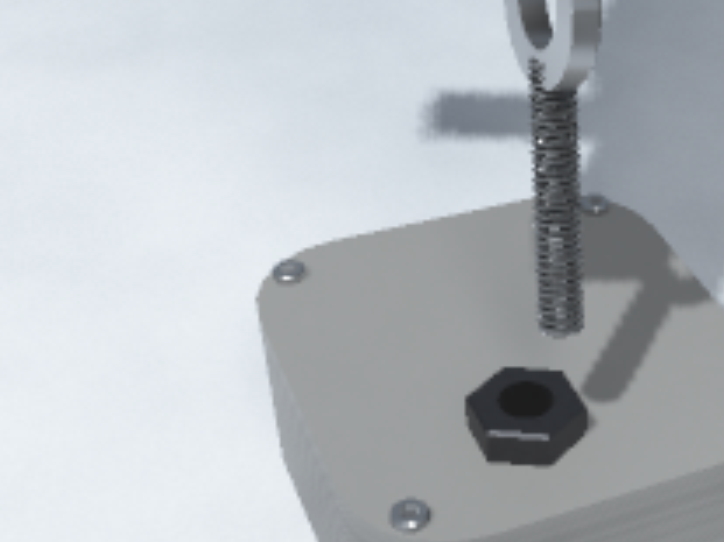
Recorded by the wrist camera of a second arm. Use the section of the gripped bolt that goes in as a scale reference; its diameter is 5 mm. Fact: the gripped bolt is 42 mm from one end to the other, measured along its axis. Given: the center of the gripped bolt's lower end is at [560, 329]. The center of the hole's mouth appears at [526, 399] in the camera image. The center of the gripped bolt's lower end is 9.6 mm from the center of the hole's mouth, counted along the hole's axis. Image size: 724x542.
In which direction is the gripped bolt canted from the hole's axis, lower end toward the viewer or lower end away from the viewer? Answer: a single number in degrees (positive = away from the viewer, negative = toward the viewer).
-18
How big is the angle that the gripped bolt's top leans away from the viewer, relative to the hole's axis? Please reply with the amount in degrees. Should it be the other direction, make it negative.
18
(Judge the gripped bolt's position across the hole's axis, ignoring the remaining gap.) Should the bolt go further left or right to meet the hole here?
left
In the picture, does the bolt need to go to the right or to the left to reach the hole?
It needs to go to the left.
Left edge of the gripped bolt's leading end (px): [537, 330]
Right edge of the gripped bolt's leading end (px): [584, 328]
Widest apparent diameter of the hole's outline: 57 px
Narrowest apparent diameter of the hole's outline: 37 px
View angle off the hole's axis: 49 deg
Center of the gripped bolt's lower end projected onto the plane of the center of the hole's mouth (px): [560, 398]
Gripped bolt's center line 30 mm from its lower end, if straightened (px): [561, 71]
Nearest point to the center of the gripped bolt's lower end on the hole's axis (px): [524, 330]
